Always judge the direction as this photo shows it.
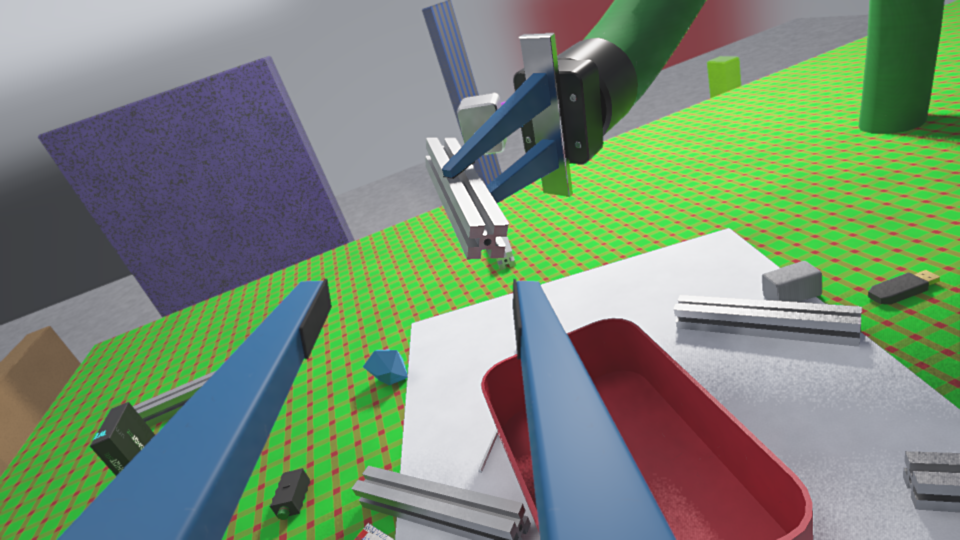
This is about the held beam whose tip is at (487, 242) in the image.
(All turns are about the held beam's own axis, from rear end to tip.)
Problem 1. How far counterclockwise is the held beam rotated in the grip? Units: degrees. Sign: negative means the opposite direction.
-17.3
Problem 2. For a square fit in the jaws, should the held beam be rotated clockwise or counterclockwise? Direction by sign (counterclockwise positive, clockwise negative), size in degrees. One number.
17.3
